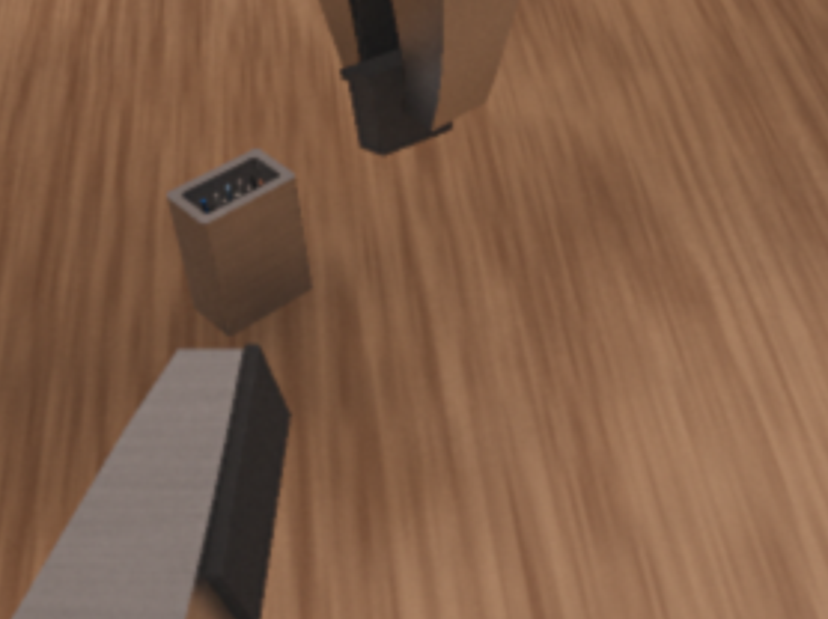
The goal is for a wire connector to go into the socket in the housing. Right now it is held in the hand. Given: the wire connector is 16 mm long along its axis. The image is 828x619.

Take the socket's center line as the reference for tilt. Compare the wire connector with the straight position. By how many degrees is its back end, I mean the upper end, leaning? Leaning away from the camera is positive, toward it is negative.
+16°

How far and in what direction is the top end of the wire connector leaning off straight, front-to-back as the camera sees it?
16° away from the camera

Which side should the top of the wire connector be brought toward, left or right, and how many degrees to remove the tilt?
Right, 3°

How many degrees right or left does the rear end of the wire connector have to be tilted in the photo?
3° right.

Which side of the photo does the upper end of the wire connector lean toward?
The left.

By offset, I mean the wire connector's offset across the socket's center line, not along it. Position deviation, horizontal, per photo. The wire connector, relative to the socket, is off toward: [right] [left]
Right
